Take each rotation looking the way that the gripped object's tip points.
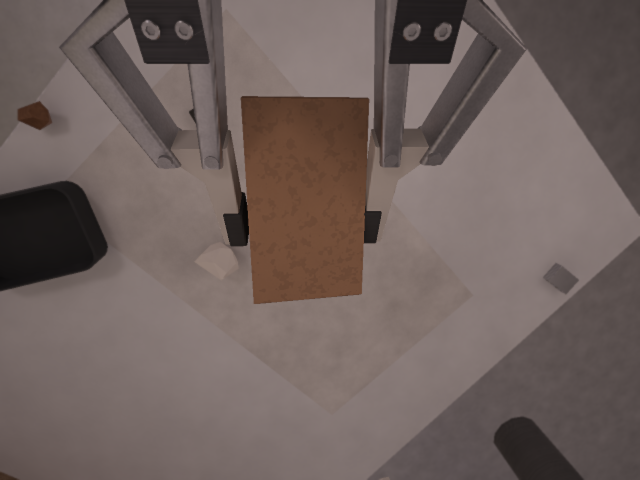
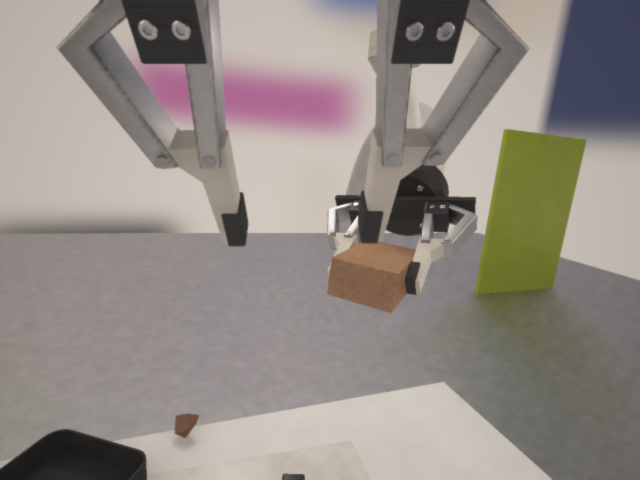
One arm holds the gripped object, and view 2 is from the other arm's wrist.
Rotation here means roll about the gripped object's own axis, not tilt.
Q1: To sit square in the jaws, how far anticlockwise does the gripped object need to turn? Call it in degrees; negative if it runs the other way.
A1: -8
